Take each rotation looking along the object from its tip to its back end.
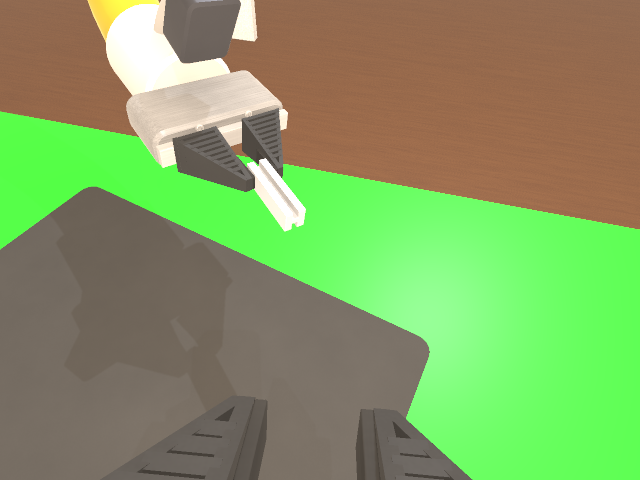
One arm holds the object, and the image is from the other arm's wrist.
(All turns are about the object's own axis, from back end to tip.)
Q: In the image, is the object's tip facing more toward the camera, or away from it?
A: toward
